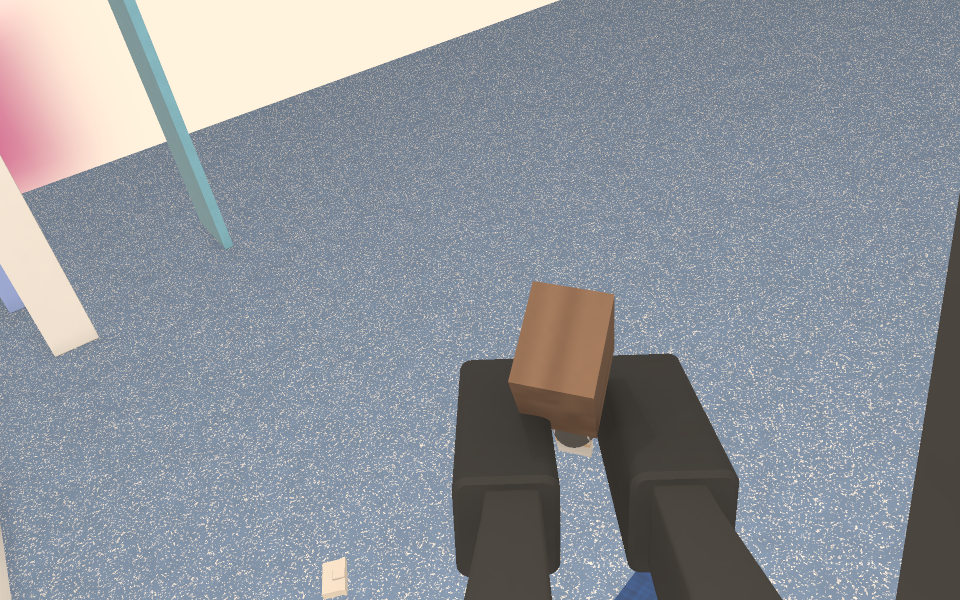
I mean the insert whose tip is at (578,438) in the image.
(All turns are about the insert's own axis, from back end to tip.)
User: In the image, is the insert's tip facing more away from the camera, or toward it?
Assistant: Away
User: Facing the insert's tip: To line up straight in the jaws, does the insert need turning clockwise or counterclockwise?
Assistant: Clockwise
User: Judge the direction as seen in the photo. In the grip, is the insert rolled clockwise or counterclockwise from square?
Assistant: Clockwise
